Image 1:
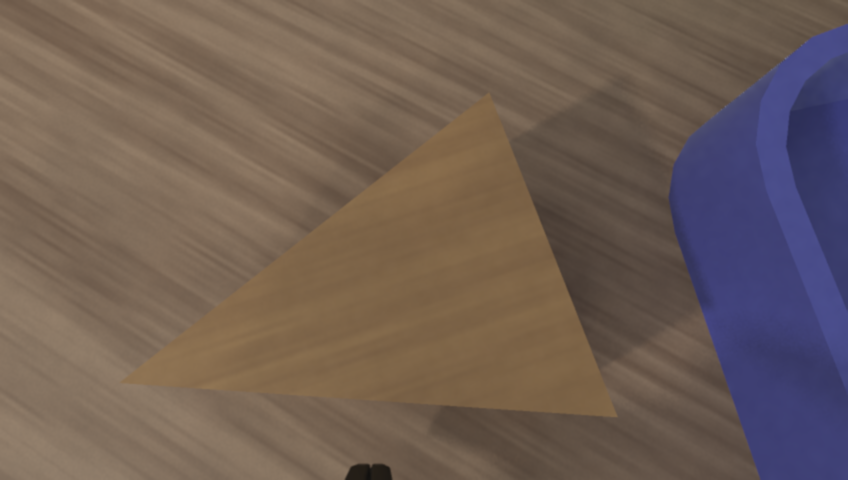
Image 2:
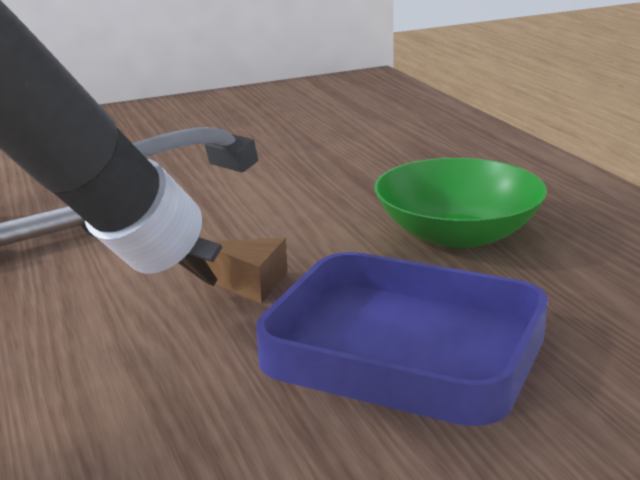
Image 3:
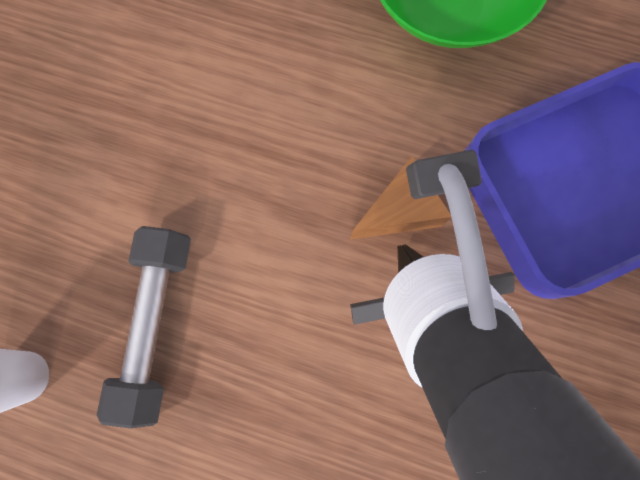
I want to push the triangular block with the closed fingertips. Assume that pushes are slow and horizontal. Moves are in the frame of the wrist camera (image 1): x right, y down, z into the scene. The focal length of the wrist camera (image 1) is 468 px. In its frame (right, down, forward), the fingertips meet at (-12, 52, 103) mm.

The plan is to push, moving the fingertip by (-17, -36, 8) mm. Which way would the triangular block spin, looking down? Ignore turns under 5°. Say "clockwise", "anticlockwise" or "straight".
clockwise
